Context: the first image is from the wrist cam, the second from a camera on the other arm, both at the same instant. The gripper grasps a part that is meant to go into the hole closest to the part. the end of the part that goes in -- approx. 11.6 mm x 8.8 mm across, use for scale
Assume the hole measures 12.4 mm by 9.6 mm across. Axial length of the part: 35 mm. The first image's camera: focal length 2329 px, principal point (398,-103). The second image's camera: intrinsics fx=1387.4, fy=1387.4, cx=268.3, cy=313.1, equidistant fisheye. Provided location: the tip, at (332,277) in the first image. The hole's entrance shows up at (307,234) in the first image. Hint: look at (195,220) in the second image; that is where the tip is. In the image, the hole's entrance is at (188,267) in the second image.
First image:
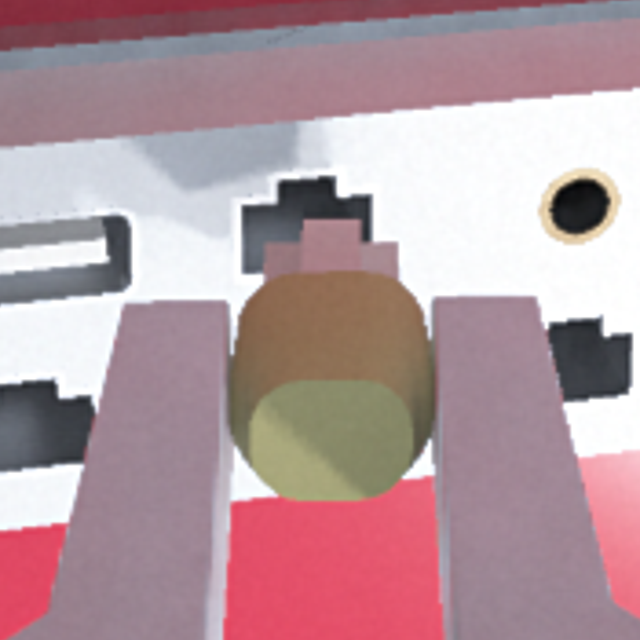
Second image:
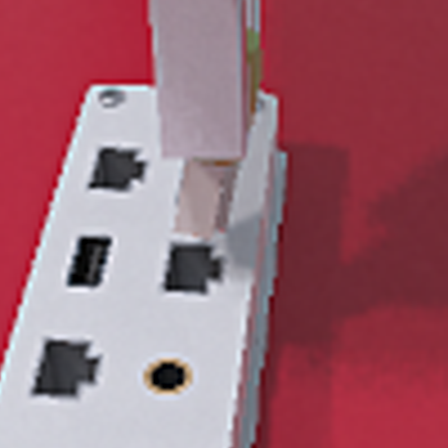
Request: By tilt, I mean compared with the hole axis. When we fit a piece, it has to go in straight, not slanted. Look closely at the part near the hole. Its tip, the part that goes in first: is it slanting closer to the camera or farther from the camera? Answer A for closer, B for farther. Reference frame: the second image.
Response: A

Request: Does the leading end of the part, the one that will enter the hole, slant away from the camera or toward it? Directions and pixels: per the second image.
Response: toward

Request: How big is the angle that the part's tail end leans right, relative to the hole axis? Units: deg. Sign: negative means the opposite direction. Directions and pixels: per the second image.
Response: 11

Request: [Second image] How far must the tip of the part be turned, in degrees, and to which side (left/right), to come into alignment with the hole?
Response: 11 degrees, right

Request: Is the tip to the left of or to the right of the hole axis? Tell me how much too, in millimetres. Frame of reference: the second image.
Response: 1.5 mm right

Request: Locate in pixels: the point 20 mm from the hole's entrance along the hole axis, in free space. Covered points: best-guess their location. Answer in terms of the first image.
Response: (353,343)

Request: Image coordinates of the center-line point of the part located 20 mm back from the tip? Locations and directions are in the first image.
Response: (331,364)

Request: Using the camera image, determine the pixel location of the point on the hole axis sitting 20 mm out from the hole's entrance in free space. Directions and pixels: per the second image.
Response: (185,180)

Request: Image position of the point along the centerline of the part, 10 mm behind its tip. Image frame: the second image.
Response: (205,169)

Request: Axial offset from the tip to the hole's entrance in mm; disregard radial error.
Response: 11.2 mm

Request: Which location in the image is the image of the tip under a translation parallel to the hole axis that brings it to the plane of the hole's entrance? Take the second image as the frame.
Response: (197,268)

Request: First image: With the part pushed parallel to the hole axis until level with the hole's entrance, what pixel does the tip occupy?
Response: (307,219)

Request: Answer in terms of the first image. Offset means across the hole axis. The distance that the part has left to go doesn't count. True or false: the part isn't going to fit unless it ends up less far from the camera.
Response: False

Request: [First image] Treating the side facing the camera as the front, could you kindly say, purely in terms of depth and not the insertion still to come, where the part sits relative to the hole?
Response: In front of it
